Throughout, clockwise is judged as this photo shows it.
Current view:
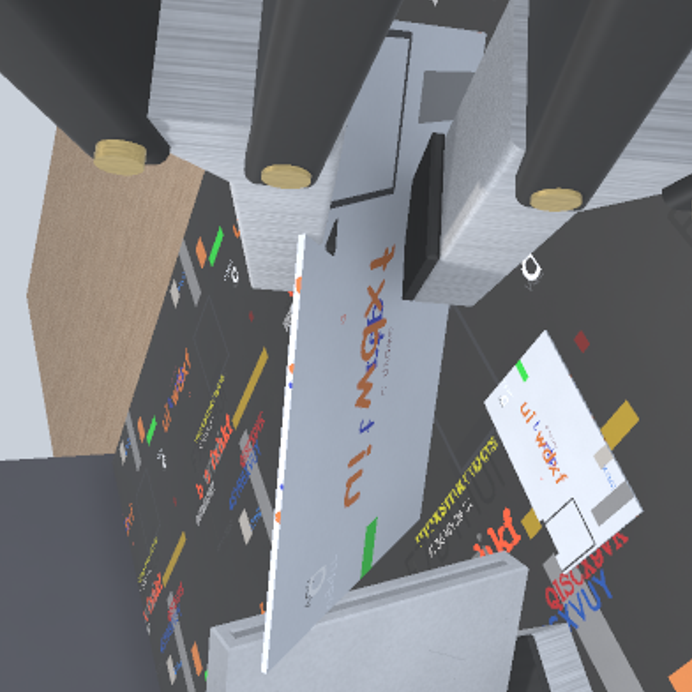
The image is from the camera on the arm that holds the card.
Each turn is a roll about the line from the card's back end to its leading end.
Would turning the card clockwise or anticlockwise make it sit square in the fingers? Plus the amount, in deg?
Anticlockwise, 29.6°
